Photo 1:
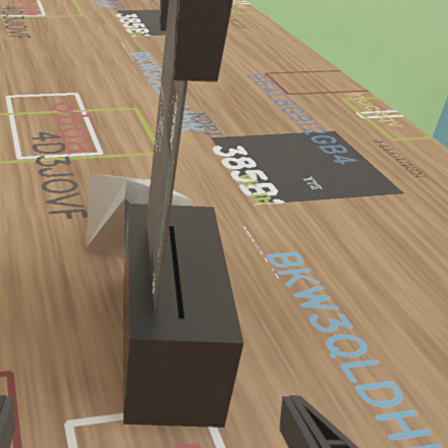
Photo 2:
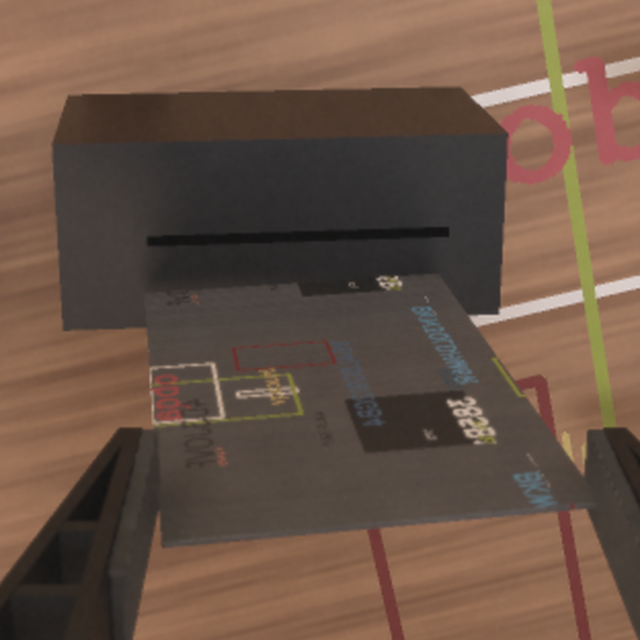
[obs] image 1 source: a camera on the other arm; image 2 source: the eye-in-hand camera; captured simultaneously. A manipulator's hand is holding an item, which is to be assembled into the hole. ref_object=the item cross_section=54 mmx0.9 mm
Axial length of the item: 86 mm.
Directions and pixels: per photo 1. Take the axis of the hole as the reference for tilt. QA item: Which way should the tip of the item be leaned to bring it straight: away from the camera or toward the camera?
The tip should be leaned 2° toward the camera.
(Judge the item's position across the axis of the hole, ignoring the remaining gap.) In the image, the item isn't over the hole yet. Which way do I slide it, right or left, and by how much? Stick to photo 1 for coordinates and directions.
Right, 8.9 mm
